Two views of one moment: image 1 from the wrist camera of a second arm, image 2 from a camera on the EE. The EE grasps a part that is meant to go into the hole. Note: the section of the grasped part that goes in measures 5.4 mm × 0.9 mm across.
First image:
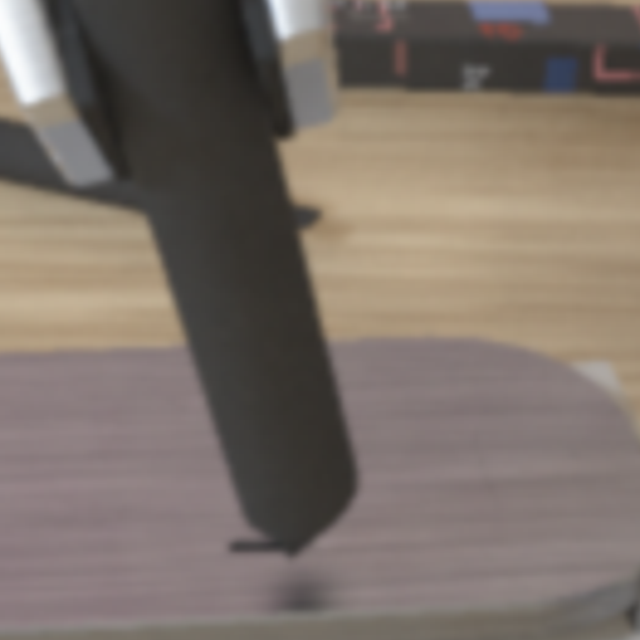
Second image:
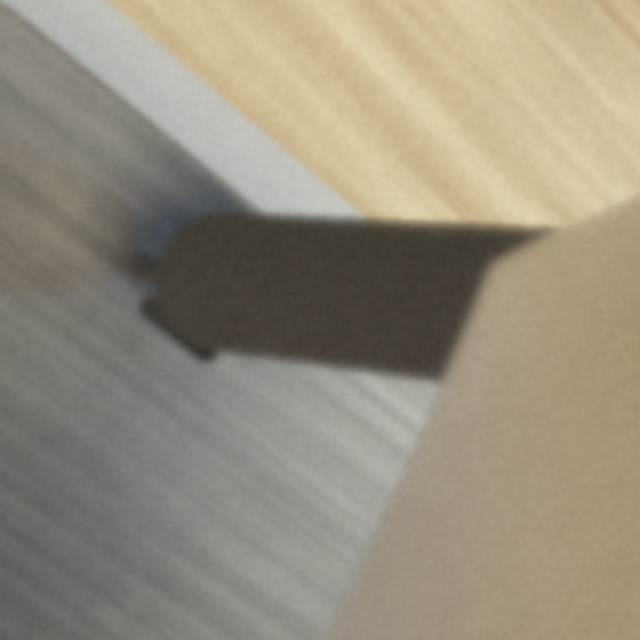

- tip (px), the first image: (312, 536)
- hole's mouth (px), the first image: (266, 545)
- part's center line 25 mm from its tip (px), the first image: (255, 333)
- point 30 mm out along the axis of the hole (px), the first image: (282, 199)
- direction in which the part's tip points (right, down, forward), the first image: [0.26, 0.56, 0.79]
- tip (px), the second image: (167, 276)
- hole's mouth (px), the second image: (178, 329)
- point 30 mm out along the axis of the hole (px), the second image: (278, 438)
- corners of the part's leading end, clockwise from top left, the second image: (130, 265), (204, 273), (203, 287), (129, 280)
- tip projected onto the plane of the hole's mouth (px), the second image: (162, 271)
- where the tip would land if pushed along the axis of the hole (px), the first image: (310, 560)
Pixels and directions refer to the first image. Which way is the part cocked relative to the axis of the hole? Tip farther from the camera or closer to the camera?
farther
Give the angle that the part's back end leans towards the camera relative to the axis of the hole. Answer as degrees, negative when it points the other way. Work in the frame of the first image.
21
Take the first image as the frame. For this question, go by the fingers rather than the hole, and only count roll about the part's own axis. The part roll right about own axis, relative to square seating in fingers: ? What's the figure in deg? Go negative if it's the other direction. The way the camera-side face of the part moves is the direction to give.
31
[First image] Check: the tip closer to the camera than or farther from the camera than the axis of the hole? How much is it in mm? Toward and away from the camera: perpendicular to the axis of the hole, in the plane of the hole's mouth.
2 mm closer
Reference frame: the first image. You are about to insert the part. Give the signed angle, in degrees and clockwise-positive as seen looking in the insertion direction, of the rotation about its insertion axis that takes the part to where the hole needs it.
+31°
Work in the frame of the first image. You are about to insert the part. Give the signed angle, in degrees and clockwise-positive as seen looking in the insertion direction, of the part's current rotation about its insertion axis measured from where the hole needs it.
-31°
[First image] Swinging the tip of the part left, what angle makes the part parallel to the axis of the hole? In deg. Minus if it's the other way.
11
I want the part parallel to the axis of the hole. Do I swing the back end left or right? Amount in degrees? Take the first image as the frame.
11° right
